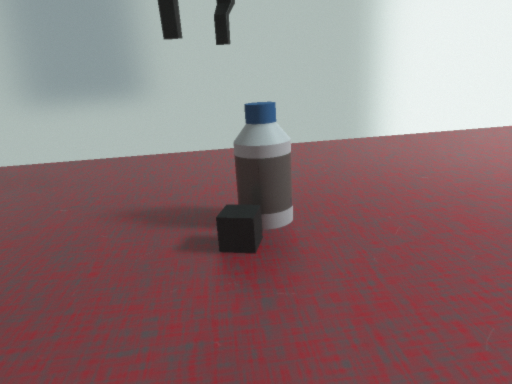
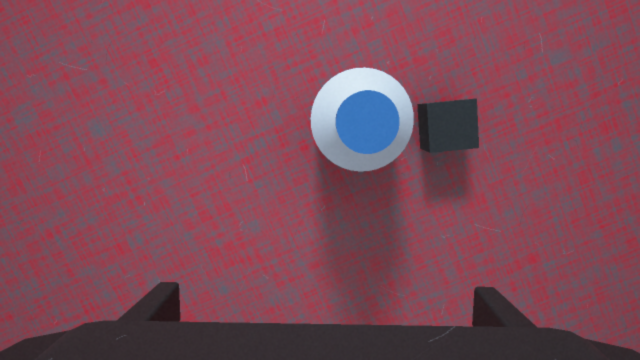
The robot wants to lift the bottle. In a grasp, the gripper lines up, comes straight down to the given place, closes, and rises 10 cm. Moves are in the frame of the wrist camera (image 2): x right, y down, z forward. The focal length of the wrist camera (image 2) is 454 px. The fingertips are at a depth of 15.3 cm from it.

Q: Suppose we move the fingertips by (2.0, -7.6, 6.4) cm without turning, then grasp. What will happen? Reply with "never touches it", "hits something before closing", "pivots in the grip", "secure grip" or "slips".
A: secure grip

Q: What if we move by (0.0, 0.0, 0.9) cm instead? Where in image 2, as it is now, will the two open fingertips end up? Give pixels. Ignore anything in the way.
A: (187, 295) and (464, 299)
